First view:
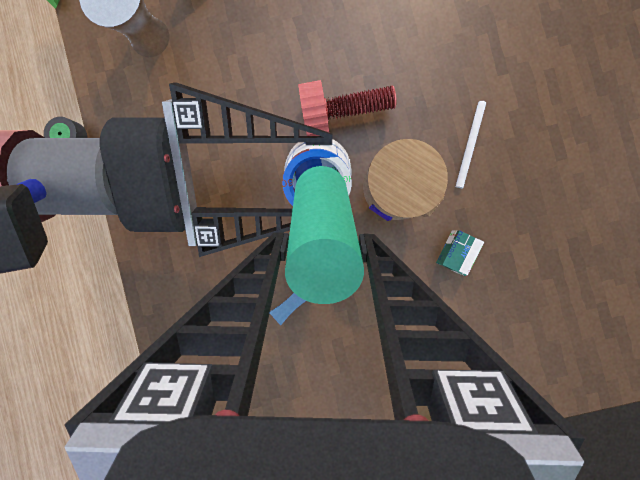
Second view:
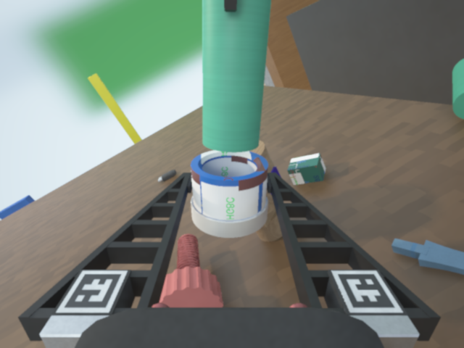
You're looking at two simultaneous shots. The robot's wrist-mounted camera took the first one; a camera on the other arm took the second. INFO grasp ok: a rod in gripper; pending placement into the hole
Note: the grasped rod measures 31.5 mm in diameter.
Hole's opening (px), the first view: (316, 184)
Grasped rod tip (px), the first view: (321, 191)
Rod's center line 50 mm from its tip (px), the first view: (322, 229)
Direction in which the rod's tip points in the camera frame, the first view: [-0.01, -0.47, 0.88]
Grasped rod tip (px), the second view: (230, 142)
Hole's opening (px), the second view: (229, 162)
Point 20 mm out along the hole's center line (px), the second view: (229, 128)
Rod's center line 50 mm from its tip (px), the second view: (234, 44)
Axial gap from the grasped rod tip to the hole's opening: 11.0 mm
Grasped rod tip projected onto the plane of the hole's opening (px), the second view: (230, 160)
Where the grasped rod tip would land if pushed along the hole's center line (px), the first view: (321, 185)

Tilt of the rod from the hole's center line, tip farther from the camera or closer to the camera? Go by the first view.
Closer

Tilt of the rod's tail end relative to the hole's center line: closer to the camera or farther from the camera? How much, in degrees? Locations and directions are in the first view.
Farther, 2°

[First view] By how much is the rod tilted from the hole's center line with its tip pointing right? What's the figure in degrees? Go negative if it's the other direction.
-2

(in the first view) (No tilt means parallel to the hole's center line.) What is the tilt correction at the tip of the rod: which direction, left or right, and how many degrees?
Right, 2°

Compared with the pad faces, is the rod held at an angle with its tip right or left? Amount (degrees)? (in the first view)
Left, 2°
